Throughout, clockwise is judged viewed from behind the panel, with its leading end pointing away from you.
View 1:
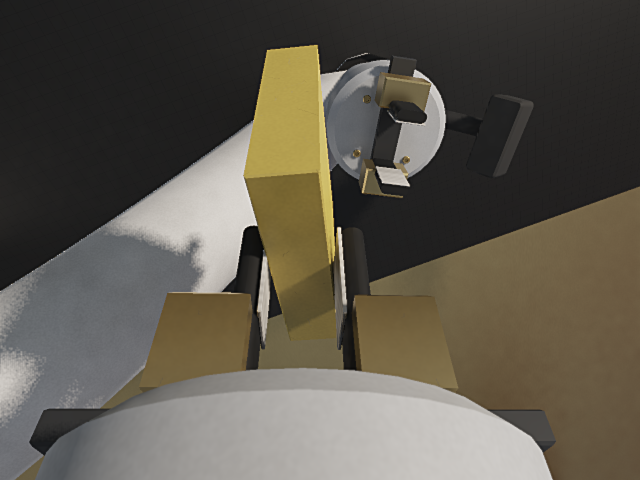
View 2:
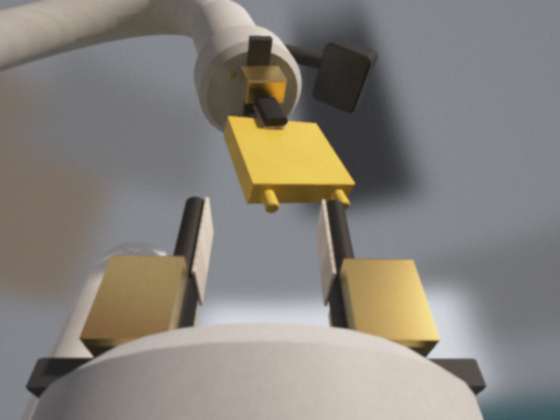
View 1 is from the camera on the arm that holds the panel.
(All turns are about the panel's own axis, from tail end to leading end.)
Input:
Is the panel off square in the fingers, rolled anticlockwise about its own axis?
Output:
yes
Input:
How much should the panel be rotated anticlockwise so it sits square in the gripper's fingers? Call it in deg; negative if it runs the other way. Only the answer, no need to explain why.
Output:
-8
